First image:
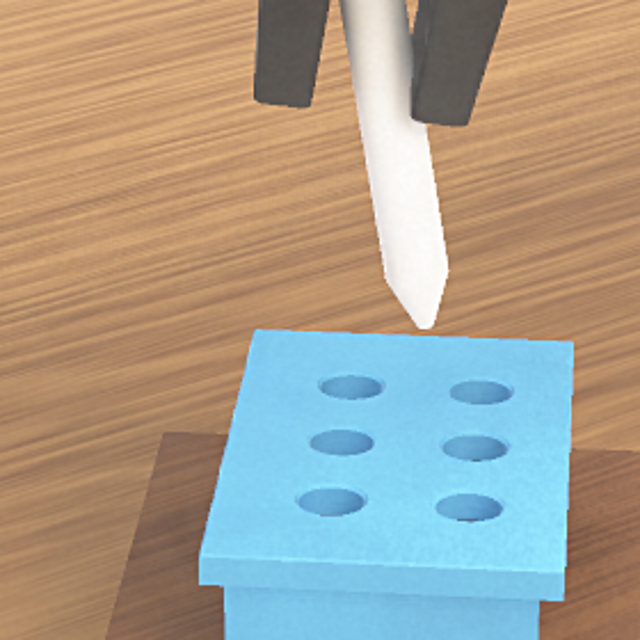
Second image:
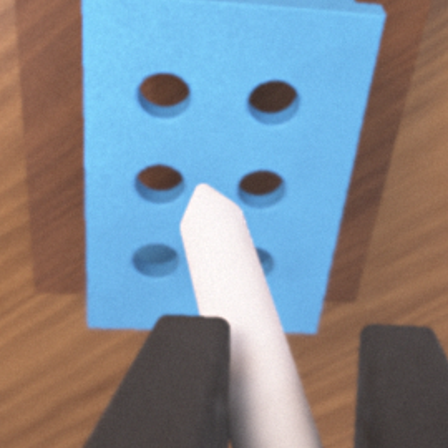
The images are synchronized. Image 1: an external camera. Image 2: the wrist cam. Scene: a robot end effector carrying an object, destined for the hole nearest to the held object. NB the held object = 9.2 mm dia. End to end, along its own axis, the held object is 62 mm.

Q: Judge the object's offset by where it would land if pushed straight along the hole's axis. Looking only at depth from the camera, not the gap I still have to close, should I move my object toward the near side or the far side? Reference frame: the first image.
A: Toward the far side.
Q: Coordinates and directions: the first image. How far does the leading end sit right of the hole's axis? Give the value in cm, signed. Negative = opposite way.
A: -0.71
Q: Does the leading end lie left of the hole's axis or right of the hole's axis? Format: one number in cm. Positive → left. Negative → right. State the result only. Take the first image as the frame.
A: +0.71
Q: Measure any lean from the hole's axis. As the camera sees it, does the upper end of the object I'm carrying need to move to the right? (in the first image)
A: Yes
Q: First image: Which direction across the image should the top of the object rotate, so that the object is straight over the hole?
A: Right
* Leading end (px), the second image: (202, 190)
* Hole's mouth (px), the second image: (164, 97)
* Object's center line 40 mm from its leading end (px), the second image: (265, 407)
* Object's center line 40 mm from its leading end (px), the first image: (383, 67)
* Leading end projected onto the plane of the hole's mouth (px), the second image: (202, 93)
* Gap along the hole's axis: 2.95 cm
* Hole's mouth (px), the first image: (469, 504)
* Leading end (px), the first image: (425, 325)
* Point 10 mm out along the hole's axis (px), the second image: (161, 126)
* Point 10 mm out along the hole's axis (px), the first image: (470, 444)
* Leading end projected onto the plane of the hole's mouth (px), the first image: (421, 507)
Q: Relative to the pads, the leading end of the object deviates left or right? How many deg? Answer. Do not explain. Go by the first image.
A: Right, 17.3 degrees
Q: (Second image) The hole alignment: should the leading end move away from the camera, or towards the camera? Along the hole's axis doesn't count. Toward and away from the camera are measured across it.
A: Away
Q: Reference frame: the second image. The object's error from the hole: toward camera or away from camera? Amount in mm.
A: Toward camera, 1.2 mm.
